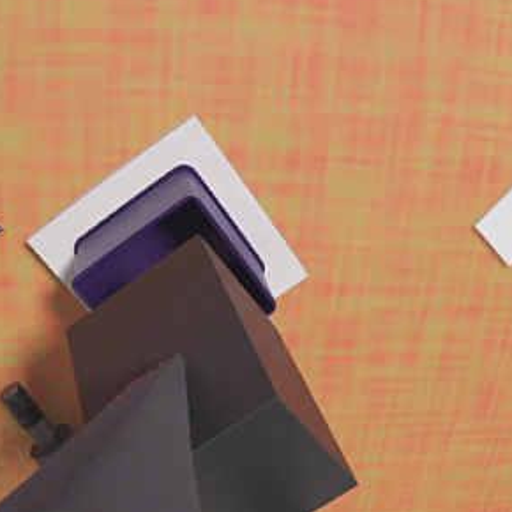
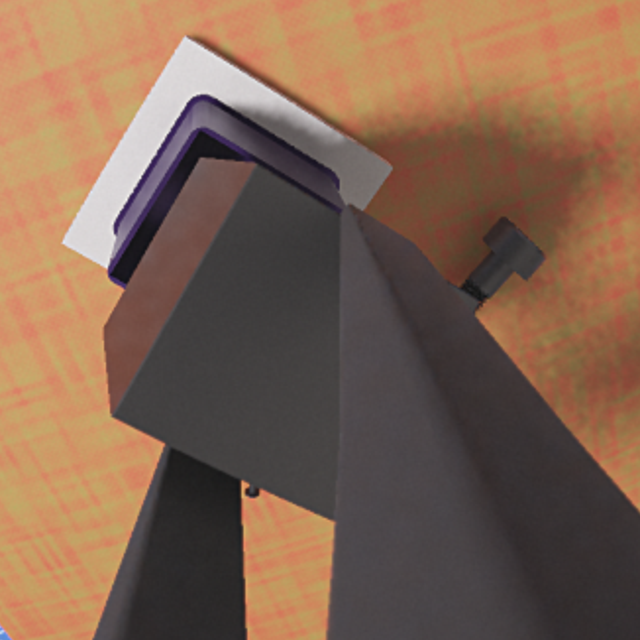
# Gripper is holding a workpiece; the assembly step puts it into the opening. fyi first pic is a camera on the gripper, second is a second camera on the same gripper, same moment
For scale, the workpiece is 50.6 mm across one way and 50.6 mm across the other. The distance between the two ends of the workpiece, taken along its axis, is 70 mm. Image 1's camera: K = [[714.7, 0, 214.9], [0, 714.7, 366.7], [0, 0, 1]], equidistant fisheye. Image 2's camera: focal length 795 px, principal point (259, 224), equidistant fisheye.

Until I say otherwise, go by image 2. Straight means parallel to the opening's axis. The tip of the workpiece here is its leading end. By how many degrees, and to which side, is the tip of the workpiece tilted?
9° to the left
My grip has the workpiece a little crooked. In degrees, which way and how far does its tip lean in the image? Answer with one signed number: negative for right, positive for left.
9°
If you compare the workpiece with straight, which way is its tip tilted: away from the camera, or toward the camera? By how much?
Away from the camera, 14 degrees
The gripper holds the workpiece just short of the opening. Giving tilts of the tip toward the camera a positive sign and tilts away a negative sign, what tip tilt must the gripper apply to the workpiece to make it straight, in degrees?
+14°
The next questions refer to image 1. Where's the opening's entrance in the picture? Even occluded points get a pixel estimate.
(175, 295)
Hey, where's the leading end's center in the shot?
(175, 328)
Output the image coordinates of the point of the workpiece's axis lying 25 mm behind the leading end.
(195, 380)
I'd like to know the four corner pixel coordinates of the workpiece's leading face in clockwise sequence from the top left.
(65, 328), (198, 232), (276, 327), (157, 407)
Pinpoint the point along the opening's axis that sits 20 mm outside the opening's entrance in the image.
(178, 319)
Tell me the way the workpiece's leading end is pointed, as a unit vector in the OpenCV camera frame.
[-0.27, -0.66, 0.70]
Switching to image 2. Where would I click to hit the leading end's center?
(234, 290)
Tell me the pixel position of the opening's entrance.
(229, 248)
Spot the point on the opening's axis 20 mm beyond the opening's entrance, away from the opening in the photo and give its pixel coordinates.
(231, 276)
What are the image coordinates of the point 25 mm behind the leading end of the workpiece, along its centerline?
(253, 309)
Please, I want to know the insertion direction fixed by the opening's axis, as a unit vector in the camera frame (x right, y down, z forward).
[-0.07, -0.35, 0.93]
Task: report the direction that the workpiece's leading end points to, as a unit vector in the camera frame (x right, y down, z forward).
[-0.21, -0.10, 0.97]
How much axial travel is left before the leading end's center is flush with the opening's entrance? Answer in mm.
26.1 mm
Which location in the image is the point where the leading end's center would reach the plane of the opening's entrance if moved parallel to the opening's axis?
(230, 252)
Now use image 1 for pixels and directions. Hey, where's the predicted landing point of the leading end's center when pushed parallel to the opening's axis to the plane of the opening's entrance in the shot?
(171, 295)
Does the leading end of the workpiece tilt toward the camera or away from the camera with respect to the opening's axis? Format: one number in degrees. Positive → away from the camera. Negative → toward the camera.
-15
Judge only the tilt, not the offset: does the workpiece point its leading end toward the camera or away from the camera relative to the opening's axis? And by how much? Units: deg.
15 degrees toward
